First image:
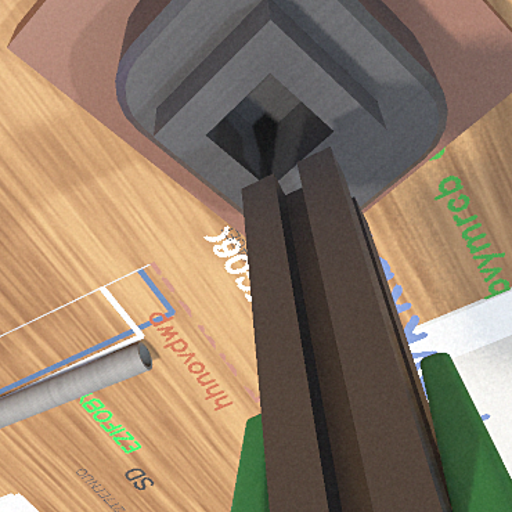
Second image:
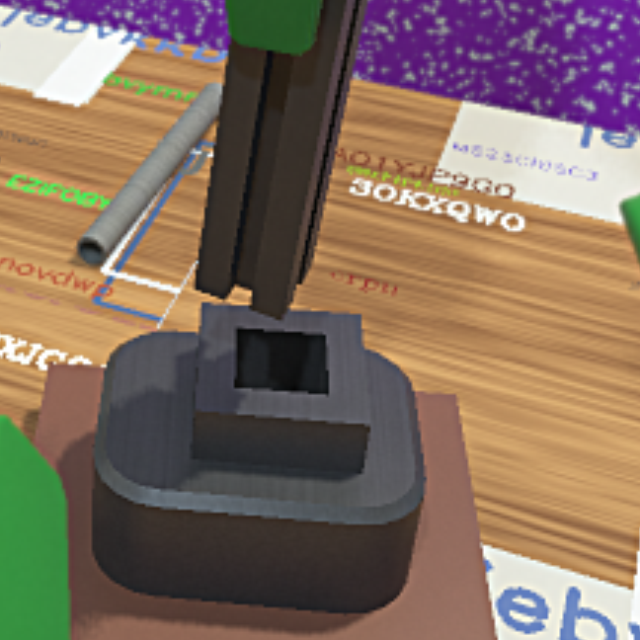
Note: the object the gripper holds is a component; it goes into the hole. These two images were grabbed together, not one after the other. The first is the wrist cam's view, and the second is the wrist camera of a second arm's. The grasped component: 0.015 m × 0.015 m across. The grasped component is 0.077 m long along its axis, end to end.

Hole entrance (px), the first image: [269, 133]
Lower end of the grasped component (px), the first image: [305, 206]
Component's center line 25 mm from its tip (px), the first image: [324, 291]
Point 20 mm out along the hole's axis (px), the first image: [276, 194]
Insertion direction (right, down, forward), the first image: [0.00, -0.61, 0.79]
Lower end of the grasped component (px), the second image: [253, 277]
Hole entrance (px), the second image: [281, 360]
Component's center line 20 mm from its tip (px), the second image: [270, 180]
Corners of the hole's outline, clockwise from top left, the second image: [236, 327], [326, 334], [329, 395], [234, 387]
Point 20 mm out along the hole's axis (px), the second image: [292, 265]
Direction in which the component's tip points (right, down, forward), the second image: [-0.05, 0.79, 0.61]
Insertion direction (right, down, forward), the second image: [-0.01, 0.84, 0.55]
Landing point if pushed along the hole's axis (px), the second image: [245, 360]
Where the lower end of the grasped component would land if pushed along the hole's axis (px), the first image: [297, 152]
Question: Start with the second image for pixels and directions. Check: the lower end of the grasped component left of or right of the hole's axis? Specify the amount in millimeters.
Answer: 6.0 mm left
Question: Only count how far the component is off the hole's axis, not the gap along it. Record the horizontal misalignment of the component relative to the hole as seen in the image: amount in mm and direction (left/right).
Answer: 6.0 mm left
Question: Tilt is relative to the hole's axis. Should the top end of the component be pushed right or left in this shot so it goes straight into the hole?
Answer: Left.
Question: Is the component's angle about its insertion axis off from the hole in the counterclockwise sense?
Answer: No.
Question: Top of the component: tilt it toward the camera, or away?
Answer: Away
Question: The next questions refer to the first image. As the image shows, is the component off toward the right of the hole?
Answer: Yes
